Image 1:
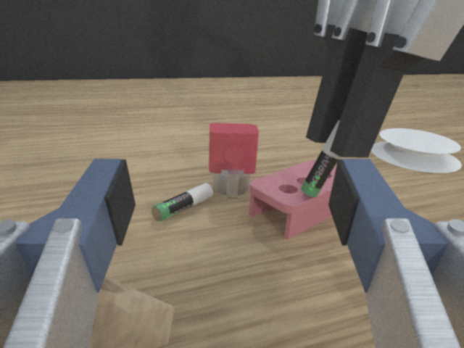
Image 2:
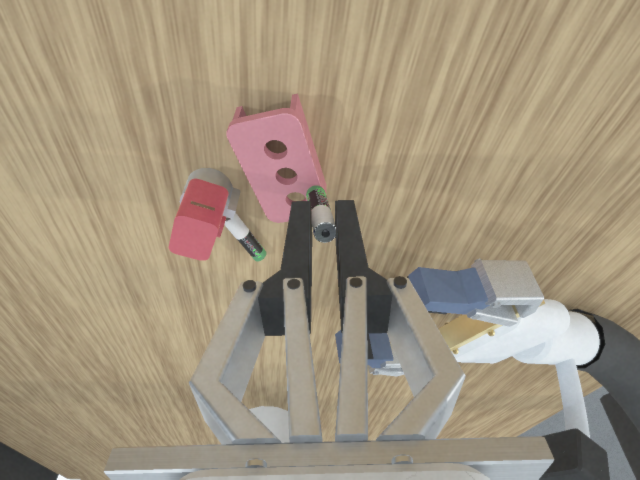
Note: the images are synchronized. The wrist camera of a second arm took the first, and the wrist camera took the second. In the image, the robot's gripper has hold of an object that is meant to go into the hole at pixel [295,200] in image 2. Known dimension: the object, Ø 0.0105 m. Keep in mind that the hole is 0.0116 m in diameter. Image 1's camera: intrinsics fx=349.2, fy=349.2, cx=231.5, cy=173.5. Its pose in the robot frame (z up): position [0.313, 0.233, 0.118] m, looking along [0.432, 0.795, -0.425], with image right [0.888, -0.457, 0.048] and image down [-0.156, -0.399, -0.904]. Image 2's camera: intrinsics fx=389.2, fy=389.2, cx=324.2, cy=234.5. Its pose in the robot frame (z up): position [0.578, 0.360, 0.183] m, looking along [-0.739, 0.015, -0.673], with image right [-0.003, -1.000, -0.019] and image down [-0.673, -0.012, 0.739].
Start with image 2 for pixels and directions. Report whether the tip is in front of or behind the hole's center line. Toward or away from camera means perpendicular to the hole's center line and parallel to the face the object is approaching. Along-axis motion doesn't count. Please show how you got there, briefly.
Image 2: tip at [315, 194], hole at [295, 200]
Image 1: tip at [308, 192], hole at [288, 188]
Let g be the gap along the axis, d the offset away from image 2's camera, and s the offset to the right in image 2
s ≈ 10.5 mm
In image 2 it looks -4.2 mm out along the axis: 0.68 g + 0.73 d - 0.03 s = -4.2
In image 1 it looks -0.6 mm out along the axis: 0.89 g - 0.25 d - 0.38 s = -0.6
Solving: g = 1.8 mm, d = -7.0 mm
Answer: in front
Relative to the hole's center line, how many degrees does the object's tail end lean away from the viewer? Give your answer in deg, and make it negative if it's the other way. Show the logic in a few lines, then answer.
Tip at [315, 194]
30 mm back along its center line: [321, 218]
If it were straight, that would be at [313, 235]
The difference has a component of 14.3 px toward the viewer
At about 1.43 px/mm, that's 14.3 / 1.43 = 10.0 mm
Its tail end leans asin(10.0 / 30) = 19° that way, so its tip points away from the viewer
Answer: -19
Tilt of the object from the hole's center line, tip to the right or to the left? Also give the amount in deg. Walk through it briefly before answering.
Tip at [315, 194]
30 mm back along its center line: [321, 218]
If it were straight, that would be at [313, 235]
The difference has a component of 6.6 px to the right
At about 2.08 px/mm, that's 6.6 / 2.08 = 3.2 mm
Its tail end leans asin(3.2 / 30) = 6° that way, so its tip points to the left
Answer: 6 degrees left
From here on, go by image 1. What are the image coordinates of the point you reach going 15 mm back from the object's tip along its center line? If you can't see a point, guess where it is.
[321, 170]
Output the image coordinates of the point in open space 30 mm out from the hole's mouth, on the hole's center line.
[294, 141]
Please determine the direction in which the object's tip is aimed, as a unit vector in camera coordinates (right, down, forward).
[-0.39, 0.84, 0.37]
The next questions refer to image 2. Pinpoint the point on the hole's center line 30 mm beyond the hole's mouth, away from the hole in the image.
[291, 240]
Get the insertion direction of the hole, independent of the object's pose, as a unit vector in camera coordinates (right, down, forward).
[0.02, -0.74, 0.67]
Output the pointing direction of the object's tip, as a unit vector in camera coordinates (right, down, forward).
[-0.12, -0.48, 0.87]
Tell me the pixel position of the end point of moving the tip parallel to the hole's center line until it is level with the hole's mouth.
[315, 192]
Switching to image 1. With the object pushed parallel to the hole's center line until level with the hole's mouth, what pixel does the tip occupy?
[308, 195]
